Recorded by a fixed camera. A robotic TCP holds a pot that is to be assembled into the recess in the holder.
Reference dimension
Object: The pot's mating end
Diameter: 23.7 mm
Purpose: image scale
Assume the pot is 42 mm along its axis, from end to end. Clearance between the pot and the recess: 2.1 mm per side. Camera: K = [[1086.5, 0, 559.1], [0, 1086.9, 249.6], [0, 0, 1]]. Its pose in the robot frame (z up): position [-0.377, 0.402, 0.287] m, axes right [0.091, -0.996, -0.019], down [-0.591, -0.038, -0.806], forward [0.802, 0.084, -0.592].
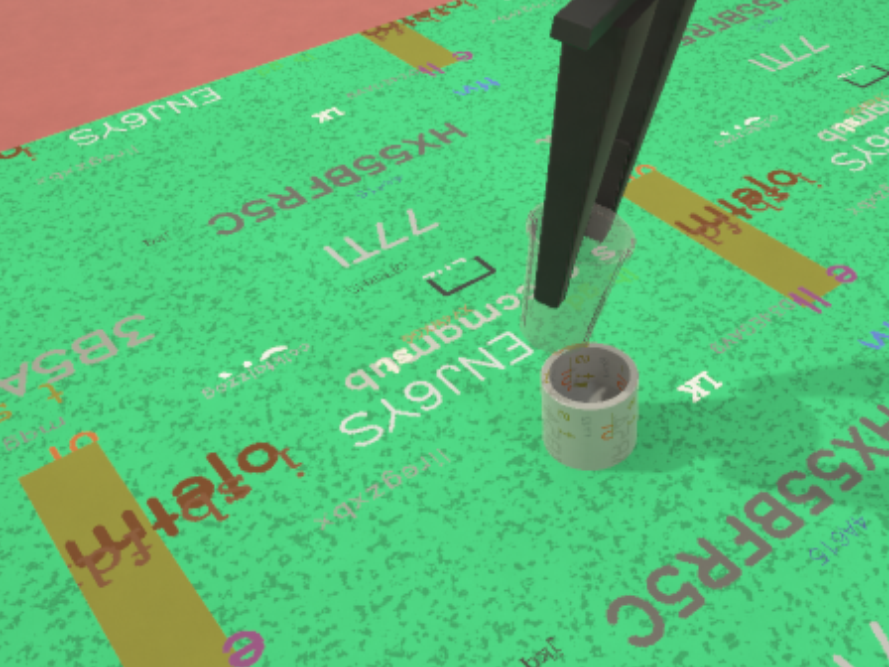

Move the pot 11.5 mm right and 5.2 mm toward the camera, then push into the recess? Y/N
No. Tilt the pot's rear end 12.8° left, pivoting on its tip. Then make that move, and guide it straight in.
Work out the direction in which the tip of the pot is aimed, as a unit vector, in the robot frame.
[-0.02, 0.22, -0.98]
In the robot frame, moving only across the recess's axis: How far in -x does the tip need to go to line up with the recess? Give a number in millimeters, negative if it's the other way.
4.1
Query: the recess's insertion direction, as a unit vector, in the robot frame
[0.00, 0.00, -1.00]
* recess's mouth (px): (589, 374)
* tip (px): (554, 330)
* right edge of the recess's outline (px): (630, 373)
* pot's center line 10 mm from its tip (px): (560, 307)
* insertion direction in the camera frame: [0.02, 0.81, 0.59]
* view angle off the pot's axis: 50.2°
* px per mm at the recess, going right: 2.9
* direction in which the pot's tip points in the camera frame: [-0.20, 0.79, 0.58]
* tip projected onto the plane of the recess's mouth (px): (555, 364)
